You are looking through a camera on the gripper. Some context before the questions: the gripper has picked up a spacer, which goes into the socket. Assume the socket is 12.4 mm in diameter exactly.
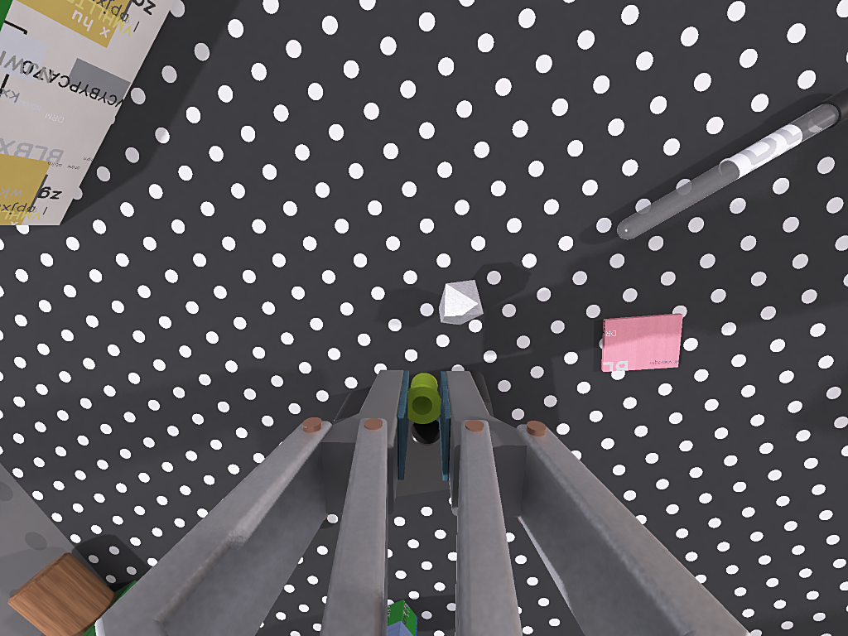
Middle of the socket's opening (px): (426, 431)
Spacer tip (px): (424, 385)
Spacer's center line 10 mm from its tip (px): (423, 396)
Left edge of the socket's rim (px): (411, 429)
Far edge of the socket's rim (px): (425, 444)
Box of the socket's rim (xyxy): [411, 417, 442, 444]
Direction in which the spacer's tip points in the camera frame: [0.05, -0.22, 0.97]
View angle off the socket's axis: 33°
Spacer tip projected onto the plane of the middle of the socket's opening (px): (424, 382)
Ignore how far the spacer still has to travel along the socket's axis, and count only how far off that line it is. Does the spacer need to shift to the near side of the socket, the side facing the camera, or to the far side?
far
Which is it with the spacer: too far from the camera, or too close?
Too close to the camera, 21.3 mm.
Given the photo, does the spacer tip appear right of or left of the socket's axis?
Left
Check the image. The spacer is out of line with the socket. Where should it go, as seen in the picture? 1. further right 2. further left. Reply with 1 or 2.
1
